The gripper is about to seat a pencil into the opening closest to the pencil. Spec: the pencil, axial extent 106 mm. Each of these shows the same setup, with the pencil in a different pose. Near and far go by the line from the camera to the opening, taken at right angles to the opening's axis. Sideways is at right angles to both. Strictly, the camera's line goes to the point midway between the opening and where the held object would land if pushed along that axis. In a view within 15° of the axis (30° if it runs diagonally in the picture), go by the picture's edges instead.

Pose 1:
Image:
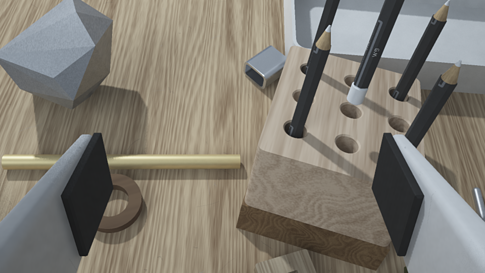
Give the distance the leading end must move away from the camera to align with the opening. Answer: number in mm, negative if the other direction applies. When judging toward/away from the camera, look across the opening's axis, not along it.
-5.6
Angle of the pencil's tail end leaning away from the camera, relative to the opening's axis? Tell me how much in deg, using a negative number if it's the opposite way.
5
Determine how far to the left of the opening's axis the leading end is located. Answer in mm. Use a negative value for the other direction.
5.9
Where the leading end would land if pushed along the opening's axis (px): (340, 133)

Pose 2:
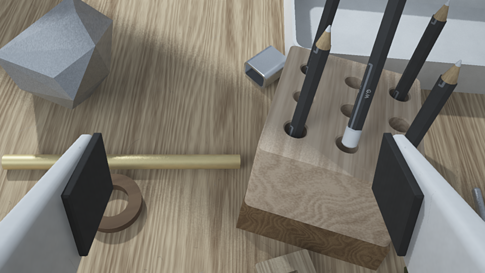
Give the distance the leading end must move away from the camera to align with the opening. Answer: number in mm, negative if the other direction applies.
3.1
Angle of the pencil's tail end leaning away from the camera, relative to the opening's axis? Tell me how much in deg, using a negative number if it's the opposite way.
19
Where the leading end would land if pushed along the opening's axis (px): (347, 147)

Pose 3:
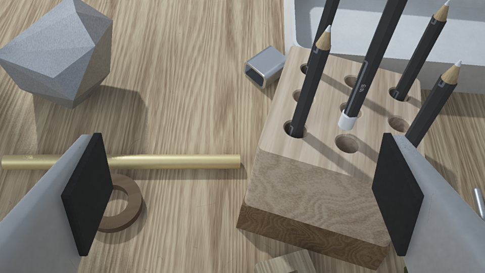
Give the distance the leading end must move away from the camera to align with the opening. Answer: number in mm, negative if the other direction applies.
-6.2
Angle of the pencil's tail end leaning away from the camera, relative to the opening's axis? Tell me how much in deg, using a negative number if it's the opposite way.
-2
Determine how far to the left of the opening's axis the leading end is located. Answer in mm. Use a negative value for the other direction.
5.0
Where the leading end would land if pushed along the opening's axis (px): (342, 133)

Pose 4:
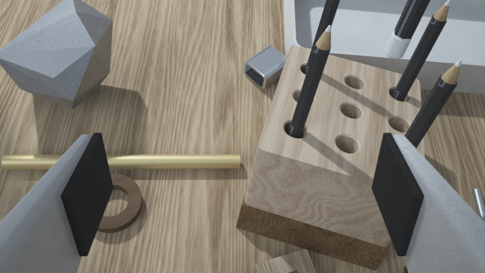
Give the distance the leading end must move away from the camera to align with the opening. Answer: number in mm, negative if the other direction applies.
1.2
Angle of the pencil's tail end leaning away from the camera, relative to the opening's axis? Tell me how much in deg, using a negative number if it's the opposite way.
0
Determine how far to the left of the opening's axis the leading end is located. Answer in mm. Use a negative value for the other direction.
-1.6
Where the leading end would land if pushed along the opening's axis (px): (349, 146)
